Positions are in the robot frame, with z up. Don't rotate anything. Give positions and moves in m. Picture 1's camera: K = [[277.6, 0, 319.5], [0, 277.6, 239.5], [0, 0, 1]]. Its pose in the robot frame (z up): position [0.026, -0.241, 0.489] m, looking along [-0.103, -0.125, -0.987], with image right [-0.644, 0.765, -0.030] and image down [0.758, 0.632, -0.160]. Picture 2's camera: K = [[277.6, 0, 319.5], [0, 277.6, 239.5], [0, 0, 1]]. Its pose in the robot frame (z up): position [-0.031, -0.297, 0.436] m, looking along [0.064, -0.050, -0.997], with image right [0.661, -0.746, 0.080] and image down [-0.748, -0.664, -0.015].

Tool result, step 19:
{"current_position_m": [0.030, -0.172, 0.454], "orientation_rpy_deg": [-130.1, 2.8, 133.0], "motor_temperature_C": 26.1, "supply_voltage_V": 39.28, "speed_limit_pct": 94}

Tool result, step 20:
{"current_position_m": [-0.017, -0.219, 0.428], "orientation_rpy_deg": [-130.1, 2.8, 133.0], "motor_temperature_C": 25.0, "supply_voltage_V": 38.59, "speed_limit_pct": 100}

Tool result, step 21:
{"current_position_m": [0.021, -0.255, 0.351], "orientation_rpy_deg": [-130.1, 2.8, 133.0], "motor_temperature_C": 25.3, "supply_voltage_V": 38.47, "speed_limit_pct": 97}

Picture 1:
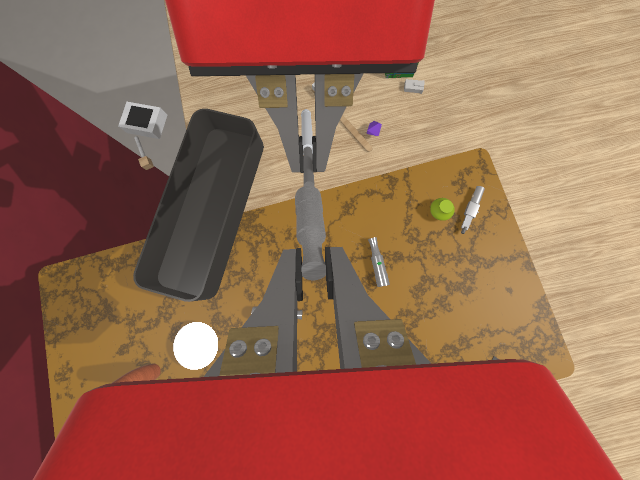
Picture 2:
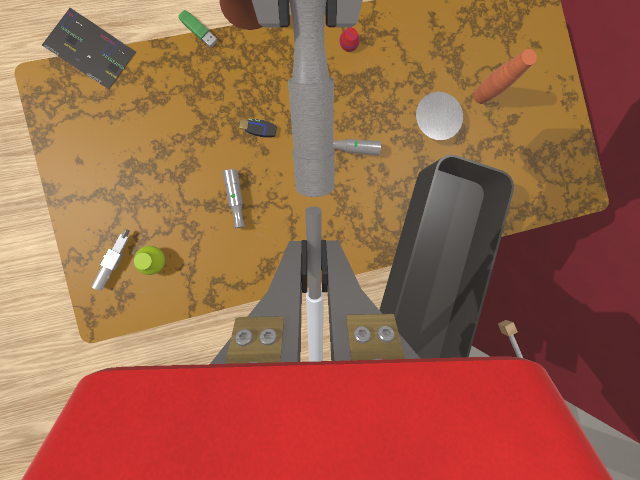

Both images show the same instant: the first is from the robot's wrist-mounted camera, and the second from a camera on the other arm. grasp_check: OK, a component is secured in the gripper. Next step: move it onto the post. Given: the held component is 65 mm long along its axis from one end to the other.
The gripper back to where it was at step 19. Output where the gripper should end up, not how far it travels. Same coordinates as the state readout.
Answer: [0.030, -0.172, 0.454]

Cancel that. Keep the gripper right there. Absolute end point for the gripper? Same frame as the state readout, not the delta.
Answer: [0.021, -0.255, 0.351]

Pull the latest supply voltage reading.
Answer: 38.47 V

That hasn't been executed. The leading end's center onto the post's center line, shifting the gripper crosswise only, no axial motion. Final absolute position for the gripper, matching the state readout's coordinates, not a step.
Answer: [0.020, -0.255, 0.352]
